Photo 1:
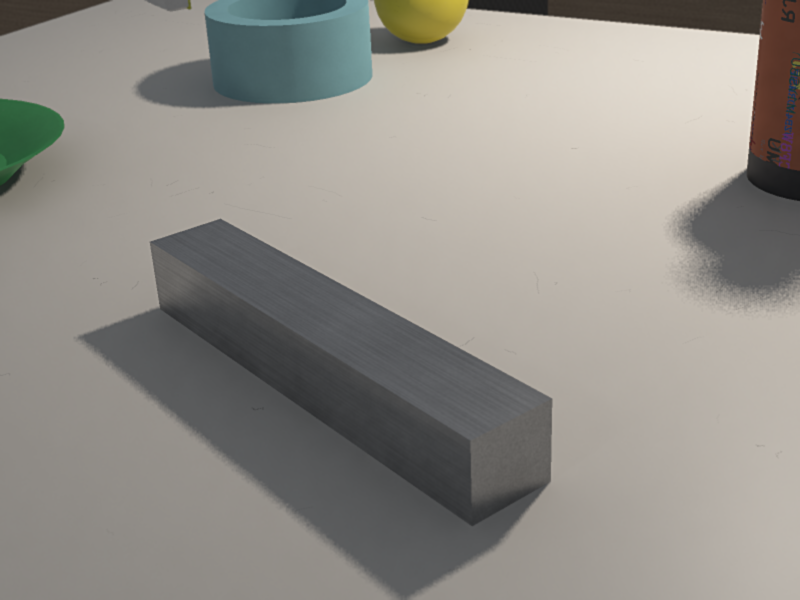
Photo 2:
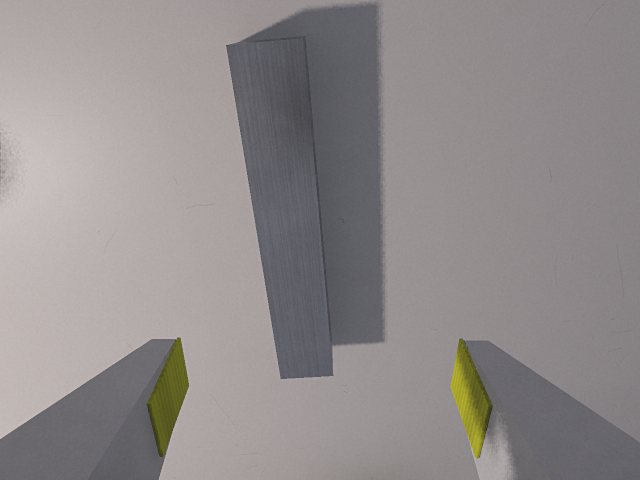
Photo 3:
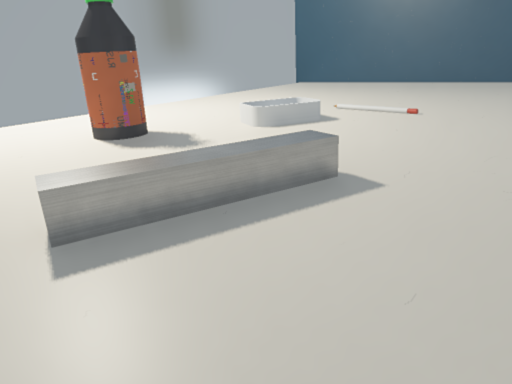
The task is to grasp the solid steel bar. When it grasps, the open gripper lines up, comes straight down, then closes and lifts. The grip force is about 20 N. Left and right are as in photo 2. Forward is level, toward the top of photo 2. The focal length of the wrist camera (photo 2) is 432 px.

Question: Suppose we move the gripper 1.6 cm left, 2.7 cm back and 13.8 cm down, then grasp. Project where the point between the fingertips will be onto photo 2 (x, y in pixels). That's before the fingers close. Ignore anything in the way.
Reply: (292, 226)

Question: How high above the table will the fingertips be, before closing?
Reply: 1.0 cm

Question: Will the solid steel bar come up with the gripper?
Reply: Yes.

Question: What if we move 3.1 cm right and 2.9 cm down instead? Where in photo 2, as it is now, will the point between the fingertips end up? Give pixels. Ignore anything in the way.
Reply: (419, 296)

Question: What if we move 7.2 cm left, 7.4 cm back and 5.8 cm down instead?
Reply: (159, 398)
